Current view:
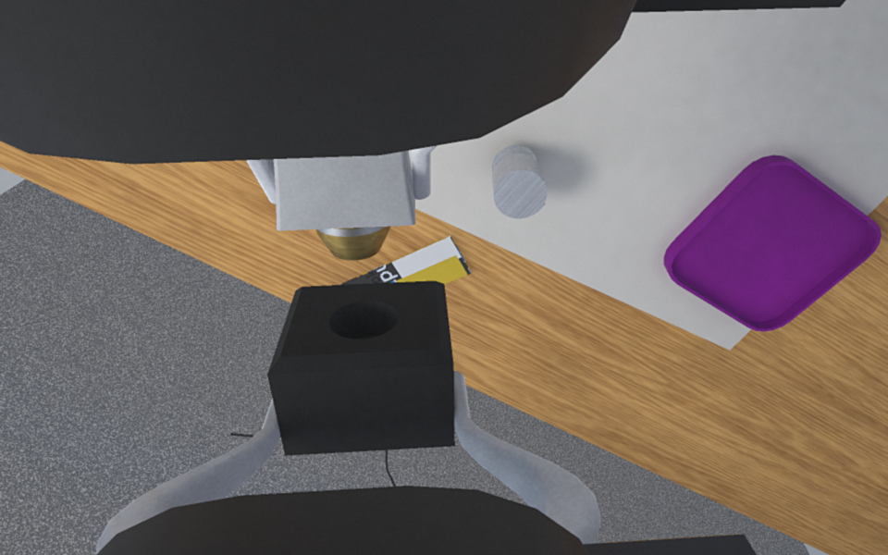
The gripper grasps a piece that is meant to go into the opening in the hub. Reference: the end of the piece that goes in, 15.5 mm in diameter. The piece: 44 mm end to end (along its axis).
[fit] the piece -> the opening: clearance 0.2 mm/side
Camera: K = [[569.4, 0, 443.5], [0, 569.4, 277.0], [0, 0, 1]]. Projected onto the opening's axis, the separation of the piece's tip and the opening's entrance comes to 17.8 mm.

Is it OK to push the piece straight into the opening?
Yes. It's lined up and straight, so guide it straight in.
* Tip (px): (356, 249)
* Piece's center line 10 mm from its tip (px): (351, 205)
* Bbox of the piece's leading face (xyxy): [331, 238, 380, 260]
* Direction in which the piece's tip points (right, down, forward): [0.02, 0.87, 0.49]
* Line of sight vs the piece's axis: 64°
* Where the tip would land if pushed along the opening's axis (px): (363, 319)
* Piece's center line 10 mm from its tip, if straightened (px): (351, 205)
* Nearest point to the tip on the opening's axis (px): (356, 249)
